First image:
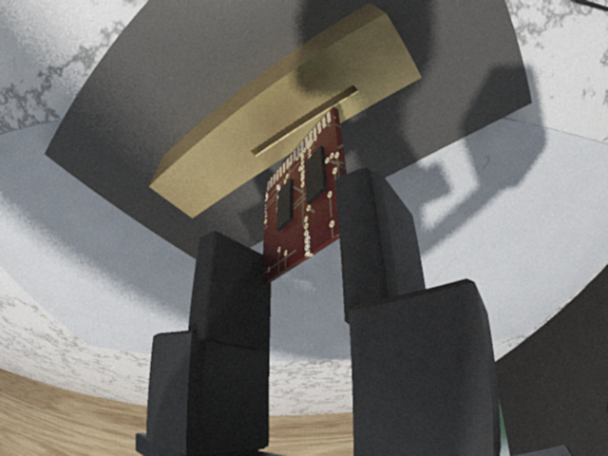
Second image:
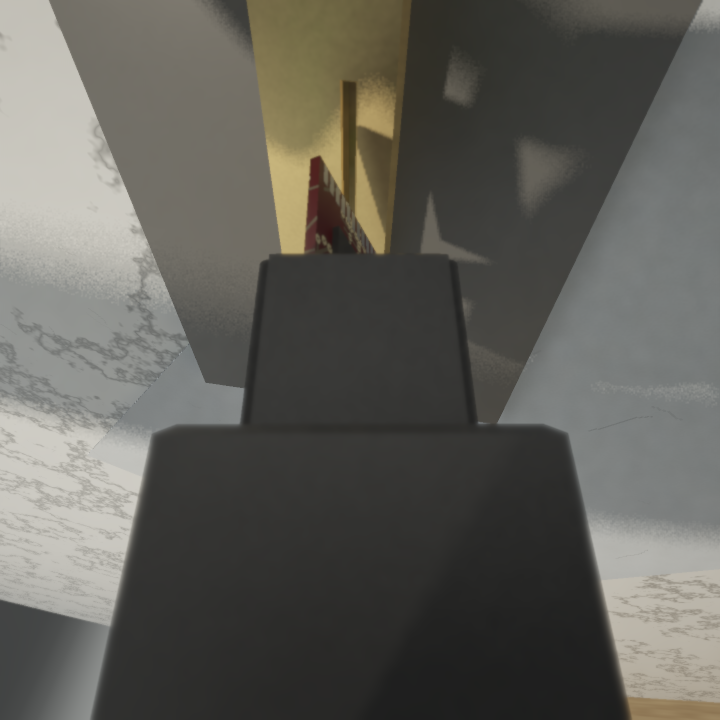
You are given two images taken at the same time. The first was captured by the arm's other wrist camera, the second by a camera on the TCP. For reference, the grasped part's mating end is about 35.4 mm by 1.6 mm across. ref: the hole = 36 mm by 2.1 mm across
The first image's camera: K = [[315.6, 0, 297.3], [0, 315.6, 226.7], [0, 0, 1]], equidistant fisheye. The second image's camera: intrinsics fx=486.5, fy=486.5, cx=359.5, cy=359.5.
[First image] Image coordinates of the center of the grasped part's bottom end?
[297, 149]

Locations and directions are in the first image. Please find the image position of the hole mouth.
[301, 121]

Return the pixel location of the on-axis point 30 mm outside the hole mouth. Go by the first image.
[306, 193]

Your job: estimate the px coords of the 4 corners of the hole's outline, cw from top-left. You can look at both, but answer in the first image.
[251, 151], [354, 85], [358, 91], [255, 155]

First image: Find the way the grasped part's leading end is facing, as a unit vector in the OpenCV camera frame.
[0.00, -0.87, 0.49]

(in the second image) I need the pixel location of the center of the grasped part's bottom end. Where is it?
[362, 236]

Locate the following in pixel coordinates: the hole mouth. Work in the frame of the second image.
[349, 191]

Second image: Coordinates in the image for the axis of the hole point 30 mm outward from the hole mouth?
[312, 316]

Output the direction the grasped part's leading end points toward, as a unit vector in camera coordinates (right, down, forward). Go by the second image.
[0.00, -0.87, 0.49]

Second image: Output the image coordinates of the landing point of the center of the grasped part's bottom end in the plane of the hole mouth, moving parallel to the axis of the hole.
[367, 213]

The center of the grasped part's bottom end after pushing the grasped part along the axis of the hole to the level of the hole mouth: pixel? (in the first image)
[297, 137]

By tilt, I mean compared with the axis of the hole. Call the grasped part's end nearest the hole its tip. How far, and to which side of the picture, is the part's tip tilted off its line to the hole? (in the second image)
10.8° to the left

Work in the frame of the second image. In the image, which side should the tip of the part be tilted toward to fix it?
Right

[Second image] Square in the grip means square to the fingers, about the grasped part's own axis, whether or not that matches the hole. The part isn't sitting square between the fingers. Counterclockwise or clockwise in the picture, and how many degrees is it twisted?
Counterclockwise, 23.0°

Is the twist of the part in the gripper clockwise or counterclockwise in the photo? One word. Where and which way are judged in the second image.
counterclockwise

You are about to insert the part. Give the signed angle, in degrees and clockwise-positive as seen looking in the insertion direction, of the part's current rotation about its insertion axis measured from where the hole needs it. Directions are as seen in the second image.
-23.2°

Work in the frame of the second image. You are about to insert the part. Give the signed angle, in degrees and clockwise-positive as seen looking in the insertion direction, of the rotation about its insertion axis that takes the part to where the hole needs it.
+23.2°

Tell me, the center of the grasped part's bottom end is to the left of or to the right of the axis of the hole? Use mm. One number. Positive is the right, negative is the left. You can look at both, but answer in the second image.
+4.2

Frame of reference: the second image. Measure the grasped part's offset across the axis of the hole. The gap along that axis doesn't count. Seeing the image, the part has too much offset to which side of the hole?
The right

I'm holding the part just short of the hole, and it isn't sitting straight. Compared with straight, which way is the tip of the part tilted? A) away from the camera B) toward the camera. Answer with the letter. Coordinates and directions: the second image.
B

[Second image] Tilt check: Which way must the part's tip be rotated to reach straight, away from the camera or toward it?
The tip must be rotated 6.4° away from the camera.

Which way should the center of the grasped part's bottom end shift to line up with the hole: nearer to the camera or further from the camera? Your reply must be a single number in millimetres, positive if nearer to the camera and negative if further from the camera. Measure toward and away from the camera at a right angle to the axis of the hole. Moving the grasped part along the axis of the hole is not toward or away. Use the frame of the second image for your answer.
+3.3

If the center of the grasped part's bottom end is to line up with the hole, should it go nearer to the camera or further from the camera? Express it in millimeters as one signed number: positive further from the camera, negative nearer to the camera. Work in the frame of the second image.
-3.3

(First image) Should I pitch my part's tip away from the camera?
Yes.

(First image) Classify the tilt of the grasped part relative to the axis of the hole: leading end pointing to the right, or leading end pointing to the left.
right

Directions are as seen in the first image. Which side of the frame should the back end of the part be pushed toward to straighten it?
Right
